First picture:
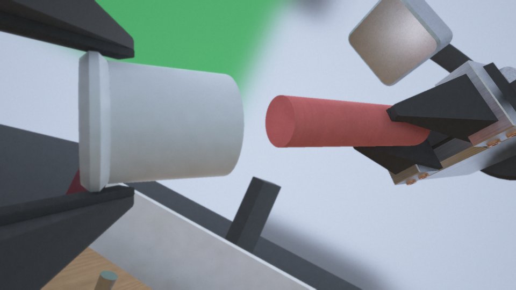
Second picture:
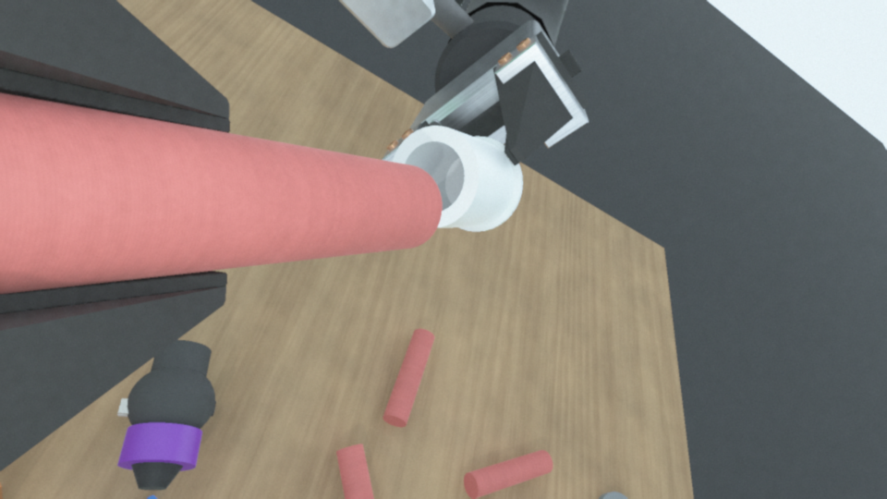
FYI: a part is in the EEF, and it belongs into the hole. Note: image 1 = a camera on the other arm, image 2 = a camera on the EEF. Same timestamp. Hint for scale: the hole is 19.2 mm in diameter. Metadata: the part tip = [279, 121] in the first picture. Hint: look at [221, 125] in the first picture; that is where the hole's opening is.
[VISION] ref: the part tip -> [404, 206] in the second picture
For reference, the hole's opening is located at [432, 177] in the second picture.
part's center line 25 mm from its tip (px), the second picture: [330, 204]
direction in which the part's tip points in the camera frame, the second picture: [0.45, -0.06, 0.89]
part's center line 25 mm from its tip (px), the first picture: [332, 123]
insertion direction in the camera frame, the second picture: [0.45, -0.05, 0.89]
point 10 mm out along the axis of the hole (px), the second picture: [413, 174]
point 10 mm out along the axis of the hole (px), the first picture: [253, 126]
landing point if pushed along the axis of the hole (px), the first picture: [207, 118]
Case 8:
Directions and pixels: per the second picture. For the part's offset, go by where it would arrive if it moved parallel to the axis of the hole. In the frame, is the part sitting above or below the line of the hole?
Below
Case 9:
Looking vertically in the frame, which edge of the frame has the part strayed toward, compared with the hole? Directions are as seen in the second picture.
The bottom edge
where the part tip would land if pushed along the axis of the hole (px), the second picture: [456, 209]
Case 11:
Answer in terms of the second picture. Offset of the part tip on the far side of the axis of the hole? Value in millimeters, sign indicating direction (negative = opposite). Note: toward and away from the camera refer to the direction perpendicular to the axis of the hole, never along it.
-8.3
